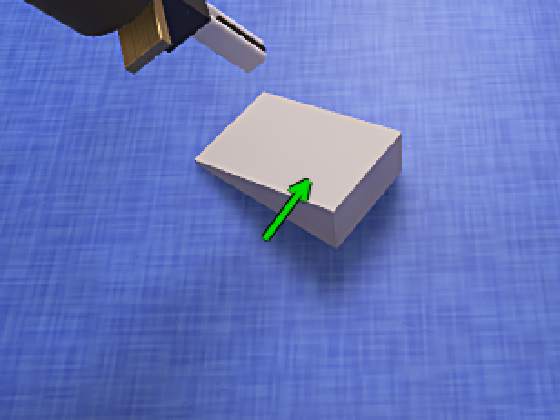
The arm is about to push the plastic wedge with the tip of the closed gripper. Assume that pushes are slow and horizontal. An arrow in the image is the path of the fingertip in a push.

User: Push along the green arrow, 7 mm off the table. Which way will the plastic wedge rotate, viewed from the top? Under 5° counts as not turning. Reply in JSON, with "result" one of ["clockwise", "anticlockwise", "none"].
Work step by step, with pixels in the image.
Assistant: The push goes from (266, 237) to (306, 182).
In the image, it goes mostly up.
The center of mass is at (316, 165). Projected to the push's height, it's at (316, 170).
The push's line passes through the center of mass.
Pushing up, through the center of mass, slides it with almost no turn.
Answer: {"result": "none"}
